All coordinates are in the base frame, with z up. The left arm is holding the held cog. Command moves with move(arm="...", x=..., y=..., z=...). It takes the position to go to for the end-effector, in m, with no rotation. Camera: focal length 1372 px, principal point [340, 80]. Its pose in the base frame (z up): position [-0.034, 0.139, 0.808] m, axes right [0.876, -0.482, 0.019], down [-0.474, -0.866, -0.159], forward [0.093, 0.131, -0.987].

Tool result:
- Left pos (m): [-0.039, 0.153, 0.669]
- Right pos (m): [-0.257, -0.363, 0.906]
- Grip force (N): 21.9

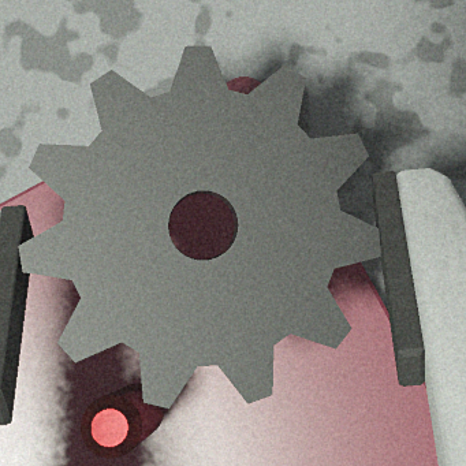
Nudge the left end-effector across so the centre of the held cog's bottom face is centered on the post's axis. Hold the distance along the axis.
move(arm="left", x=-0.057, y=0.140, z=0.669)
